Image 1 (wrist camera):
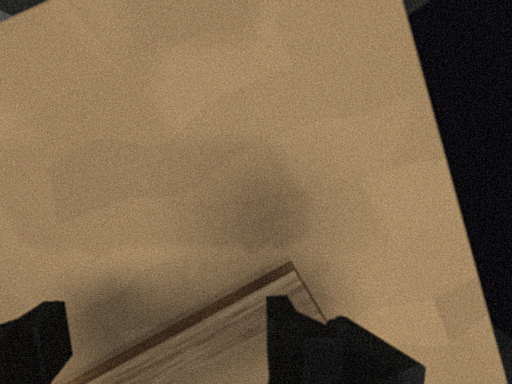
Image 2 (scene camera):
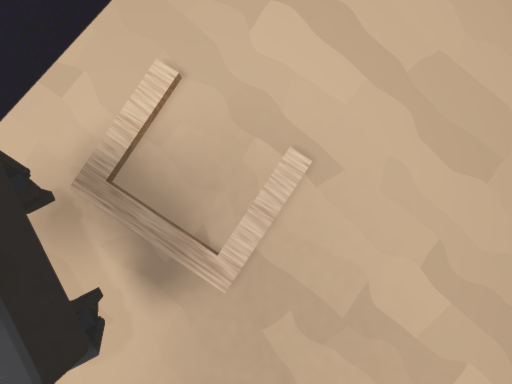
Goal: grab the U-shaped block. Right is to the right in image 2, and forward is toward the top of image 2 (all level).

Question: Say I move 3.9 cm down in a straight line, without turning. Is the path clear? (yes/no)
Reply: yes
